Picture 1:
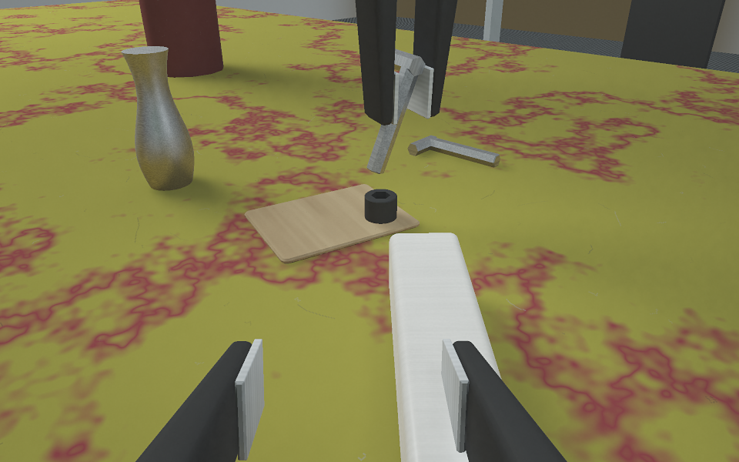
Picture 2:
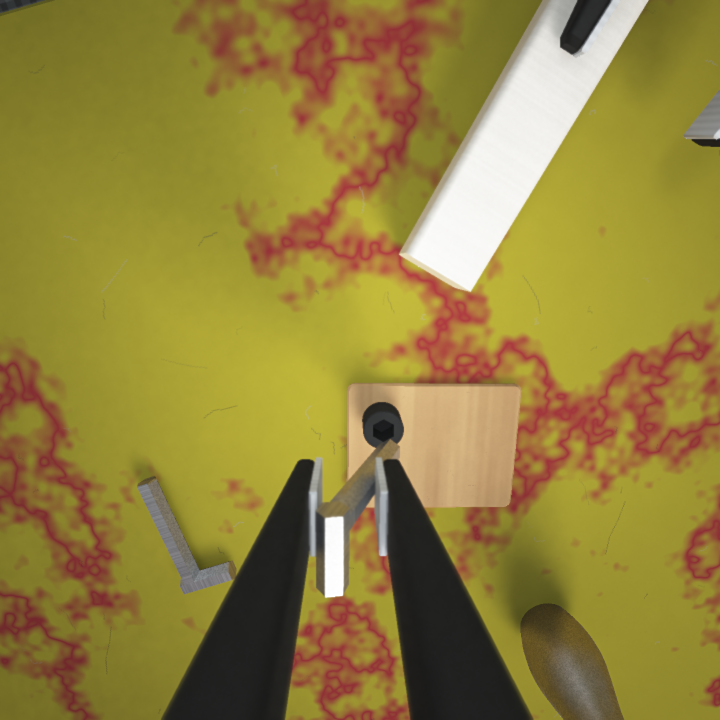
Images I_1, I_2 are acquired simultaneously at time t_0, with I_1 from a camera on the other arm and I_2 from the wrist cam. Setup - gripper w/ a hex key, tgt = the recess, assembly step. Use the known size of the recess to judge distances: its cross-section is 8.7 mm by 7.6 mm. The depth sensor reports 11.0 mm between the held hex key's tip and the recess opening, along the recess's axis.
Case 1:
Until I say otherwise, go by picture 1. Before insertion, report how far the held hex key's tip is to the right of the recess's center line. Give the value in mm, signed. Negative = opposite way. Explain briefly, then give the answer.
Tip at (374, 171), recess at (380, 195)
Gap along the axis ≈ 11.0 mm
Pushed straight in, it lands at (375, 193)
Its miss has a component of 5.7 px to the left
Scale that way ≈ 2.21 px/mm
Offset = 5.7 / 2.21 = 2.6 mm
Answer: -2.6

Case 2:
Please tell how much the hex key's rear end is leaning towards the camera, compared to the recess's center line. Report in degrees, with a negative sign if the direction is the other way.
-10

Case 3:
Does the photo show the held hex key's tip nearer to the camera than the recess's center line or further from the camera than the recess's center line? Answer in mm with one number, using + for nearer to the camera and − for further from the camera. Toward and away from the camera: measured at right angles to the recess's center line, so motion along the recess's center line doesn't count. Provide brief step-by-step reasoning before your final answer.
Picture 1: tip at (374, 171), recess at (380, 195)
Picture 2: tip at (390, 450), recess at (383, 430)
Let g be the gap along the axis, d the offset away from picture 1's camera, and s the offset to the right in picture 1
s ≈ -2.6 mm
In picture 1 it looks 10.6 mm out along the axis: 0.91 g + 0.42 d = 10.6
In picture 2 it looks 0.9 mm across the axis (right is positive): -0.67 d - 0.74 s = 0.9
Solving: g = 10.9 mm, d = 1.5 mm
Answer: -1.5

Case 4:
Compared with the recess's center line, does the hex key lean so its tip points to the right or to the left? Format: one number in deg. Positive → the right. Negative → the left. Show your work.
Tip at (374, 171)
50 mm back along its center line: (413, 59)
If it were straight, that would be at (374, 54)
The difference has a component of 40.3 px to the right
At about 2.45 px/mm, that's 40.3 / 2.45 = 16.4 mm
Its rear end leans asin(16.4 / 50) = 19° that way, so its tip points to the left
Answer: -19

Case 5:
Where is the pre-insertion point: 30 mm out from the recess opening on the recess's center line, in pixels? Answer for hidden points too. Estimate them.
(380, 130)

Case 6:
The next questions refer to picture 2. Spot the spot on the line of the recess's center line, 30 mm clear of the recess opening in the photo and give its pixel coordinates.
(391, 468)

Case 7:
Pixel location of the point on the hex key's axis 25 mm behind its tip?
(365, 482)

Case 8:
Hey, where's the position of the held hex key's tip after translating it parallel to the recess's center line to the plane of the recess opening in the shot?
(387, 437)

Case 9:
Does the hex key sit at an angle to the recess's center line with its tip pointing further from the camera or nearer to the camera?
Further

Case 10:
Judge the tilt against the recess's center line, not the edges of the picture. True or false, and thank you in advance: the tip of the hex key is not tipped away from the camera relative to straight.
False

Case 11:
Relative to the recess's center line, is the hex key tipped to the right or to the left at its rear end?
Left
